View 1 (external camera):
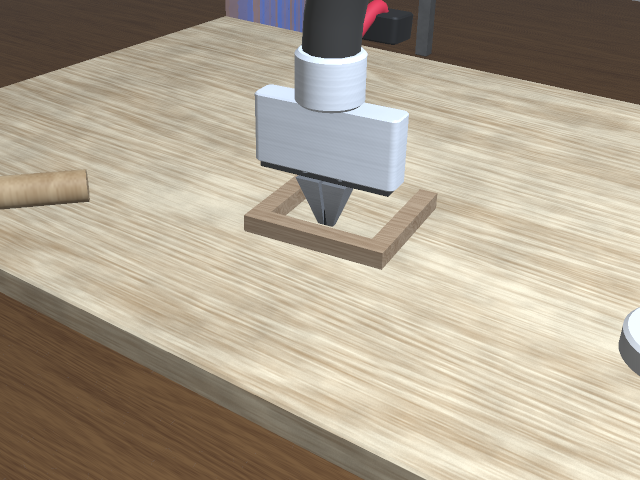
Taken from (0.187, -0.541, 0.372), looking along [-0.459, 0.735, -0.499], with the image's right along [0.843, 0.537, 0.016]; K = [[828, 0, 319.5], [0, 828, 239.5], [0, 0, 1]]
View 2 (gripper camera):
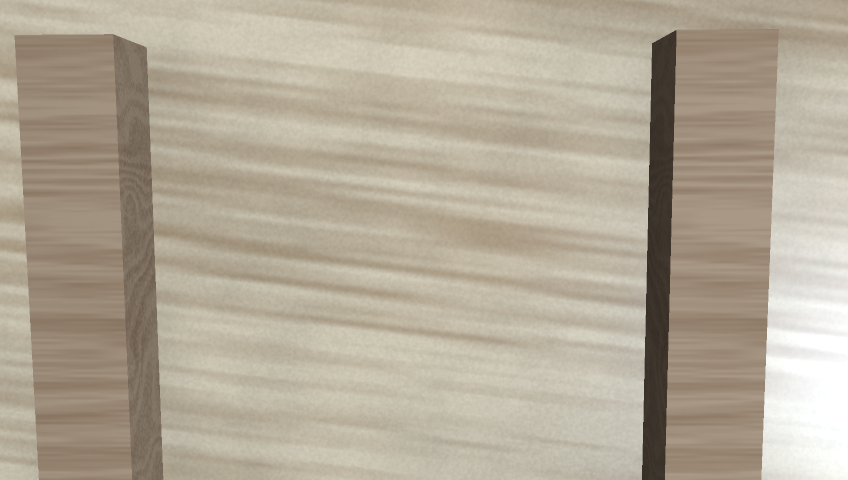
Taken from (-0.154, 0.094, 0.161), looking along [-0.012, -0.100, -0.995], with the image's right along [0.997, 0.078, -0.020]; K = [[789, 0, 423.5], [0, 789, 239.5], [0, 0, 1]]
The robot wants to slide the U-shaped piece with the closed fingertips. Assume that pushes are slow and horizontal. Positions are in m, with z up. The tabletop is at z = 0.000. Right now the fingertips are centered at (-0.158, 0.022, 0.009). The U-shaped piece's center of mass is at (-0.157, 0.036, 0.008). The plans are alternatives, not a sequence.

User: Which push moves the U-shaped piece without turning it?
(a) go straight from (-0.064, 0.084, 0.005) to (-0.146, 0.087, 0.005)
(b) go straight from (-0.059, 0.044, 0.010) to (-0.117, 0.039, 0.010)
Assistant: (b)

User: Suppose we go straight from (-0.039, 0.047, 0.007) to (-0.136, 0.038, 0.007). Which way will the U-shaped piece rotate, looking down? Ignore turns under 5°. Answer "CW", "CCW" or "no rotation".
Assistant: no rotation

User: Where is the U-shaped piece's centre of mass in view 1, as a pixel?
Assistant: (335, 218)

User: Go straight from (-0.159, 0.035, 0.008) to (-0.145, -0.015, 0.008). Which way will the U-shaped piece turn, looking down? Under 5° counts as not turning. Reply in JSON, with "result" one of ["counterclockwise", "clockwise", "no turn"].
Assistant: {"result": "no turn"}

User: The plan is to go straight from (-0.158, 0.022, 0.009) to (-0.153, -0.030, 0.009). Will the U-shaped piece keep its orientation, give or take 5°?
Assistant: Yes

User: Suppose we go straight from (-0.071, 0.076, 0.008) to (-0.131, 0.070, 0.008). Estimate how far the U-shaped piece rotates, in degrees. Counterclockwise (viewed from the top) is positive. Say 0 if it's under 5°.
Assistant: 12

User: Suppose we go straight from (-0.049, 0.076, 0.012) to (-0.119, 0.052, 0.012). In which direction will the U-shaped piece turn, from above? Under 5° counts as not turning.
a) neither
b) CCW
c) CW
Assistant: a

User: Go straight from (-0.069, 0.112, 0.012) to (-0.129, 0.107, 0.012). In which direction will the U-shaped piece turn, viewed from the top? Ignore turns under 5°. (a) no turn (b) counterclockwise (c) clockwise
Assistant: b

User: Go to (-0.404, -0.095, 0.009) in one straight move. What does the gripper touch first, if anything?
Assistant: The U-shaped piece

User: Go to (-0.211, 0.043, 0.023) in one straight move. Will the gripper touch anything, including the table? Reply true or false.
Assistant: false

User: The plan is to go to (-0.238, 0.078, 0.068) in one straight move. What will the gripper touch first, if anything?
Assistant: Nothing

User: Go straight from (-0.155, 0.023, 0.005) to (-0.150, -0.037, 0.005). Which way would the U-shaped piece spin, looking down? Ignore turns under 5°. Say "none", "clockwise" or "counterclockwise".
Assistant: none

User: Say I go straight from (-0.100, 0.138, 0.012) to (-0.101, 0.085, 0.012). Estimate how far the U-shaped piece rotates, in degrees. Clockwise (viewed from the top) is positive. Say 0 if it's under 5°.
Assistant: 11

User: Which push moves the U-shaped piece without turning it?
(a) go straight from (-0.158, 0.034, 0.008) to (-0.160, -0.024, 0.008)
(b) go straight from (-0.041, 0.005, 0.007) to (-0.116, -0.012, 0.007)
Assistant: (a)

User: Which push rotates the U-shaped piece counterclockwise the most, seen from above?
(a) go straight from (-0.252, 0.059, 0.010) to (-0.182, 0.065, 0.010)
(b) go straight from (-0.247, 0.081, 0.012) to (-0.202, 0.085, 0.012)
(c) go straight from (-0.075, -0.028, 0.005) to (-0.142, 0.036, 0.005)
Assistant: (c)
